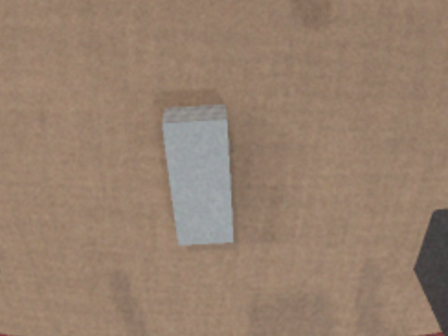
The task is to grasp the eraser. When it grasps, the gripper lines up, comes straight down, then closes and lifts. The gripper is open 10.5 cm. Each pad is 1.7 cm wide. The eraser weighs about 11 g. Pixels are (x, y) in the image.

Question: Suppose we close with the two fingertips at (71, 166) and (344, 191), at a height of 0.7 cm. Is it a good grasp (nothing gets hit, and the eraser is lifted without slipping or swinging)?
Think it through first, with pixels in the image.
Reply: Way in: clear.
The fingers overlap it by 0.5 cm from their tips.
Width at the pads: 2.3 cm
Once gripped, the pads press on it head-on.
Weight: about 11 g
Center of mass: (200, 179), 0.0 cm horizontally from the middle of where it's gripped
The pads can hold that.
Answer: Yes
